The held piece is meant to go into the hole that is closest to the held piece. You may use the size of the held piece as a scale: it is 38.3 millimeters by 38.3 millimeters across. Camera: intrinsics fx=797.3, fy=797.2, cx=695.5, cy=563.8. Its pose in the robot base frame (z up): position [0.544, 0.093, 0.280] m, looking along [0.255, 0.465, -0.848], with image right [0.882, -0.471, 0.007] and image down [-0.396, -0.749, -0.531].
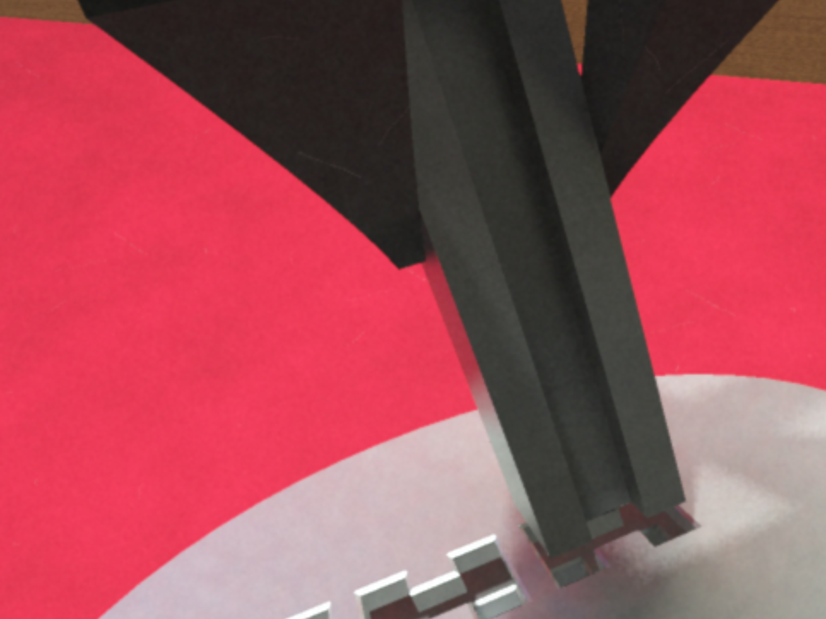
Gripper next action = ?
It's lined up and straight, so slide it straight in.
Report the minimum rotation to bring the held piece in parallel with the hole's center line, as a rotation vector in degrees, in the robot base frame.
[0, 0, 0]
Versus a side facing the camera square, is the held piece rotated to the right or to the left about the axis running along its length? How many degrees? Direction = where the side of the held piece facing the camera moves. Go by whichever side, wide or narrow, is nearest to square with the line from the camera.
Right, 11°
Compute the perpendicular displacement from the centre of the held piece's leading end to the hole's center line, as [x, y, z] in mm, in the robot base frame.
[0.5, 0.0, 0.0]
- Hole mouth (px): (605, 525)
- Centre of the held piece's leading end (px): (595, 502)
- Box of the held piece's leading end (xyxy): [517, 455, 679, 557]
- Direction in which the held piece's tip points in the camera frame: [0.21, 0.81, 0.55]
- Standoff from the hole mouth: 8.1 mm
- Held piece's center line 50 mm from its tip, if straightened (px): (538, 324)
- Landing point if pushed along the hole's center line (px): (603, 526)
